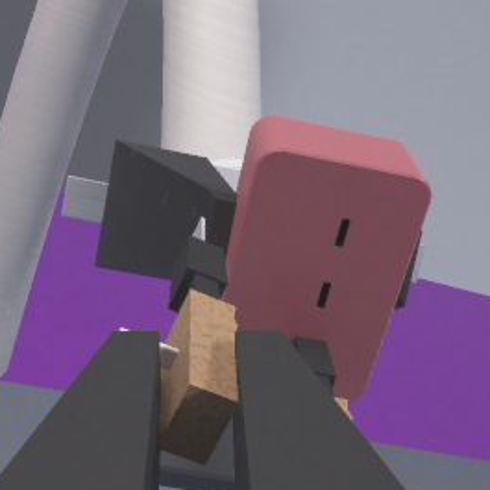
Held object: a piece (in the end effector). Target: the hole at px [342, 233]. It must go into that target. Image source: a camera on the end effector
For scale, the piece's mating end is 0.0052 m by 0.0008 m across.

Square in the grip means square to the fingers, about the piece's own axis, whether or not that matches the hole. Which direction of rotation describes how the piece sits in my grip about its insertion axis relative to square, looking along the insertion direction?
Clockwise
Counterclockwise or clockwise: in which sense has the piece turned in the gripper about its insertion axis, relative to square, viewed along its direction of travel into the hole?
Clockwise
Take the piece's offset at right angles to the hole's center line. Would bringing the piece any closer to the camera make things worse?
Yes
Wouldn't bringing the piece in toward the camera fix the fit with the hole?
No
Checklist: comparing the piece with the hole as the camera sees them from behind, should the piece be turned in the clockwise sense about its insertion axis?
No
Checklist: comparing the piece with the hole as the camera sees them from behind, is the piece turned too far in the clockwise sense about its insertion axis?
Yes
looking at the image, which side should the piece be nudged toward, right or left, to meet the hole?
right
